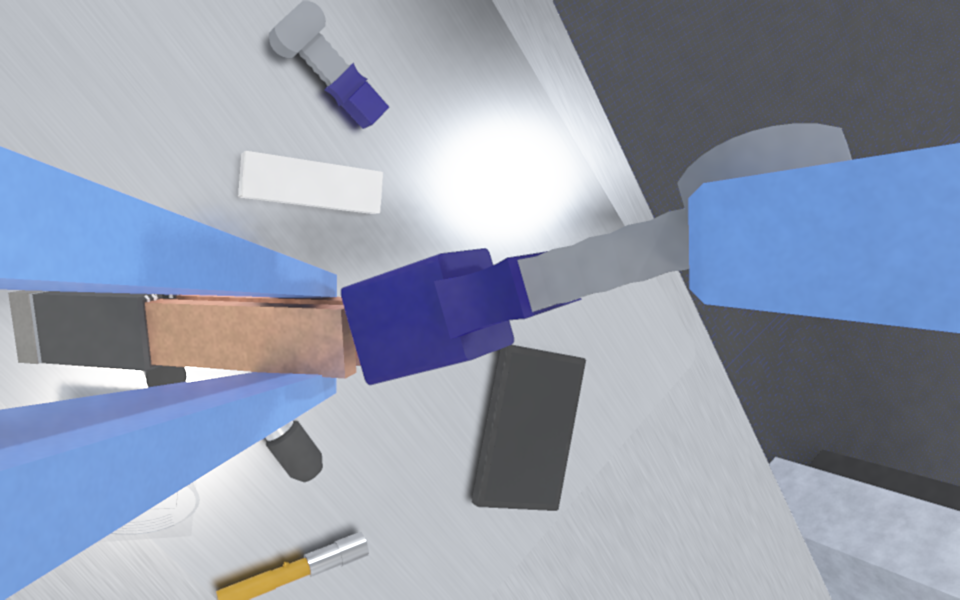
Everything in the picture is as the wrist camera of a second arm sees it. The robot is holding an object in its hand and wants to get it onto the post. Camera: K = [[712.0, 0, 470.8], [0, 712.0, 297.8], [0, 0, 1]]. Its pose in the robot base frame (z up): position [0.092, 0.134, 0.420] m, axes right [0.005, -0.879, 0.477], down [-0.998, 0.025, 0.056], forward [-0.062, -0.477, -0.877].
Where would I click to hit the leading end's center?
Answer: (381, 329)

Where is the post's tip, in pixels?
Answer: (360, 336)

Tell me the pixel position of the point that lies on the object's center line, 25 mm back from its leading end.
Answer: (505, 292)

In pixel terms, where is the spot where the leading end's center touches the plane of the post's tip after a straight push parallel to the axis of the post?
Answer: (359, 328)

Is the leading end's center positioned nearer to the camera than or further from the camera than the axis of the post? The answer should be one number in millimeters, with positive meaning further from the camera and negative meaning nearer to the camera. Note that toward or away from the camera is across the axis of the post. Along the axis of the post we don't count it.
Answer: -0.4

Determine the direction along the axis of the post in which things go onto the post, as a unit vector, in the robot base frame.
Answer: [0.00, 0.66, -0.75]

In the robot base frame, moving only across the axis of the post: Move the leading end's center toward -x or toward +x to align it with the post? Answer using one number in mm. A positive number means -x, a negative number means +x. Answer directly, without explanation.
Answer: 1.5

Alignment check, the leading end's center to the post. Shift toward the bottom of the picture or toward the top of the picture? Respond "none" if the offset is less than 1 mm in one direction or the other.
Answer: Down

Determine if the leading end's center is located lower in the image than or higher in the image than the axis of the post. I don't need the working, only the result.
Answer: Higher

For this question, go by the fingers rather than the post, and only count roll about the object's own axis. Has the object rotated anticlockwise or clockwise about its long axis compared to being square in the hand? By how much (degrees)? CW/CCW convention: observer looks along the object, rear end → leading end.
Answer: 0.0°

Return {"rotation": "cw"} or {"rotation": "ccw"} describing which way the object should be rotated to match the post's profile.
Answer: {"rotation": "ccw"}

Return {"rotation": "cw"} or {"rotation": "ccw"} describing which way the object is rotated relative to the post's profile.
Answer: {"rotation": "cw"}

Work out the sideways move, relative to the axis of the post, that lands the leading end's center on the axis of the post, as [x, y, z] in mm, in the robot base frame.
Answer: [-1.5, -0.2, -0.2]

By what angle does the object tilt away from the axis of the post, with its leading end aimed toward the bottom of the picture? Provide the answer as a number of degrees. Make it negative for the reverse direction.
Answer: 15.1

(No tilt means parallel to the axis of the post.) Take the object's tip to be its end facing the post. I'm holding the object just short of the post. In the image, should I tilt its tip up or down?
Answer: Up

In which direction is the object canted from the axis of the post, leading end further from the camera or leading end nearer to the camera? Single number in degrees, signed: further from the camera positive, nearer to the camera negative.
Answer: 11.8

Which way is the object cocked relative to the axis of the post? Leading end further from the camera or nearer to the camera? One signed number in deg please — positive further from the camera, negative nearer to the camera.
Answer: 11.8
